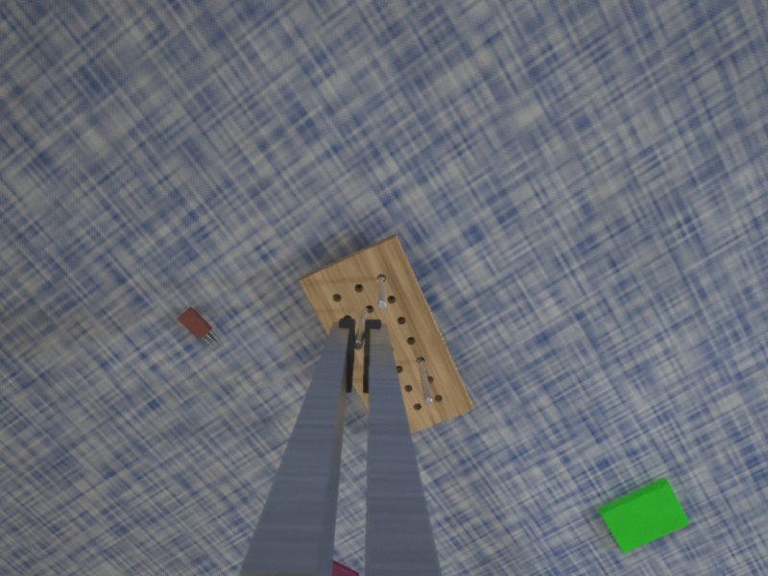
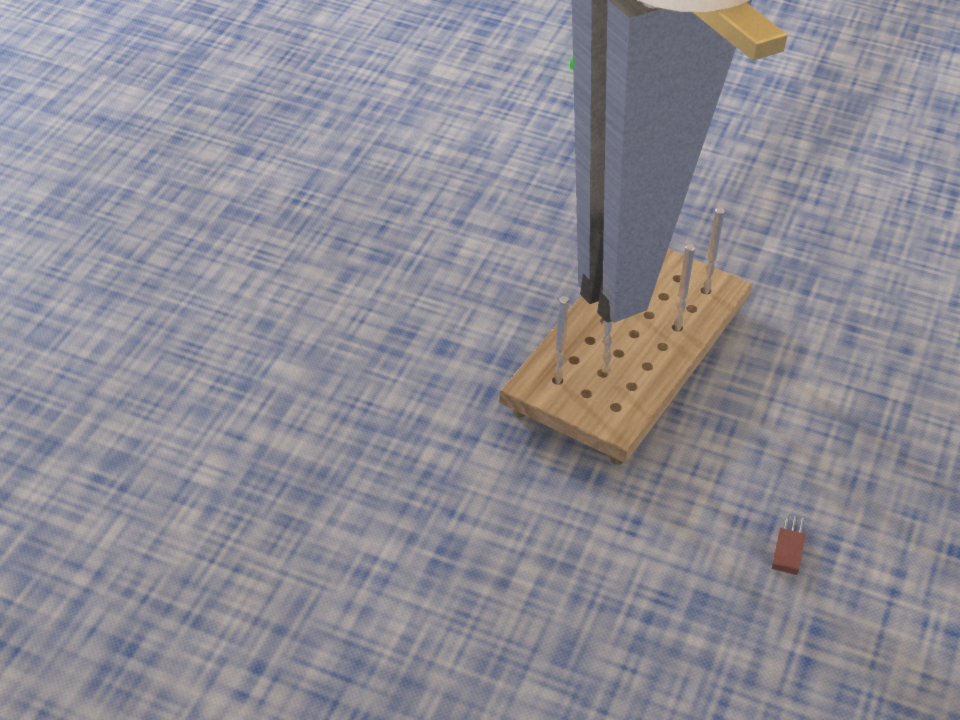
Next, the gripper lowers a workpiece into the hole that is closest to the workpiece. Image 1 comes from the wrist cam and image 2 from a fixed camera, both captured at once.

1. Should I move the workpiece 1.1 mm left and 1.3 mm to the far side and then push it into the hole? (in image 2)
Not yet. Swing the workpiece's tail end 3 degrees right and 5 degrees to the far side, pivoting on its leading end. Then make that move, and slide it straight in.
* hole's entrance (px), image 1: (369, 309)
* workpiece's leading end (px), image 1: (365, 311)
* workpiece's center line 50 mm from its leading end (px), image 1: (358, 342)
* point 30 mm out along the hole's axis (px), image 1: (367, 332)
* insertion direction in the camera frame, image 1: [0.00, -0.30, 0.95]
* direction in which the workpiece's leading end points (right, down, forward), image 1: [0.02, -0.21, 0.98]
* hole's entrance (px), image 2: (602, 373)
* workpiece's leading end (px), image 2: (606, 370)
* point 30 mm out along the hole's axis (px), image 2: (609, 313)
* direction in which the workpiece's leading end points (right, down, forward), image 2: [0.05, 0.63, 0.77]
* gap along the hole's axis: 2.9 mm
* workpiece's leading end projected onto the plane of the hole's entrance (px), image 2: (605, 376)
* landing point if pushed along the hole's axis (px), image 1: (365, 309)
